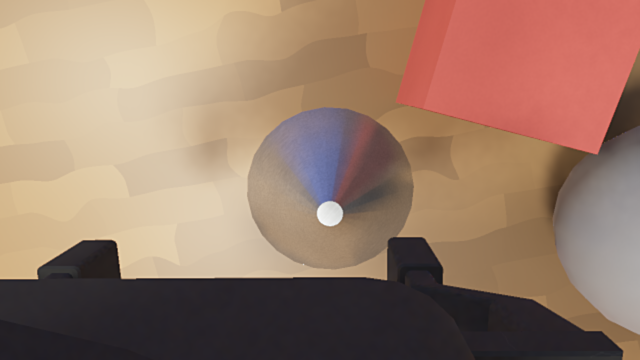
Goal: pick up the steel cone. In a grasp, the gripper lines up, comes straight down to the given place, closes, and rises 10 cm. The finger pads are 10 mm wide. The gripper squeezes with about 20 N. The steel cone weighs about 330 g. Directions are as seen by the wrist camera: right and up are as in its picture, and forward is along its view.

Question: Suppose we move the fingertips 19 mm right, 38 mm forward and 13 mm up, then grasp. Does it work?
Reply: No.

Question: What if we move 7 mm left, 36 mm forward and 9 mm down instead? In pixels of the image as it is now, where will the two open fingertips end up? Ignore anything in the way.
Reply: (146, 268) and (349, 267)

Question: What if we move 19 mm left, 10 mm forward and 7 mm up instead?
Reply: (73, 233) and (317, 231)
